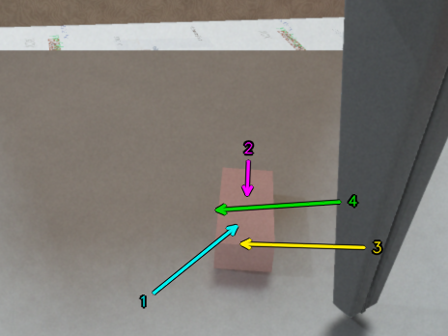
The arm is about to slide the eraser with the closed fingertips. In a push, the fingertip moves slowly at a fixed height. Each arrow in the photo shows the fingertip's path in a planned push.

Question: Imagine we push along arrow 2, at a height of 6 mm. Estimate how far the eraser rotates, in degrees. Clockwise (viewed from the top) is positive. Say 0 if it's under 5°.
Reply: 0
